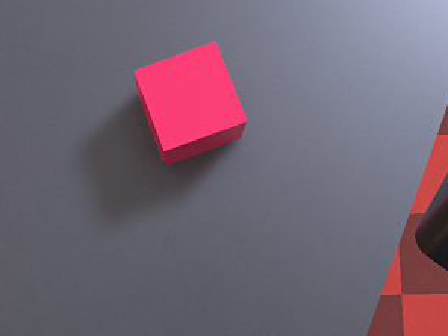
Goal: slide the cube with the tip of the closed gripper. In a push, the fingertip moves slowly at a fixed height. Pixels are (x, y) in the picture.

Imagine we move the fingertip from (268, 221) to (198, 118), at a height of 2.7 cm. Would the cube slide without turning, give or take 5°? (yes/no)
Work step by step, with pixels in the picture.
In the picture, it goes mostly up.
The center of mass is at (189, 105).
The push's line passes through the center of mass.
Pushing up, through the center of mass, slides it with almost no turn.
Answer: yes
